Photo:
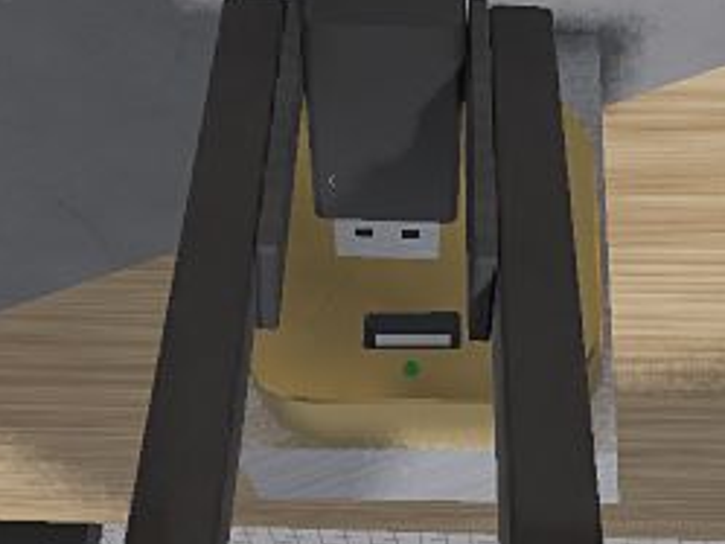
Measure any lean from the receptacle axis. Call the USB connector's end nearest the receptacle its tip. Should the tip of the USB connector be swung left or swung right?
It should be swung right.
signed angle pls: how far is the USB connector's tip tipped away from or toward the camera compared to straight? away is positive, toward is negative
-2°
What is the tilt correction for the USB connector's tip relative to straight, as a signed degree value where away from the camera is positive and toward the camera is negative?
+2°
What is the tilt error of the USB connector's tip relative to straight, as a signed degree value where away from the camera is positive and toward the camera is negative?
-2°
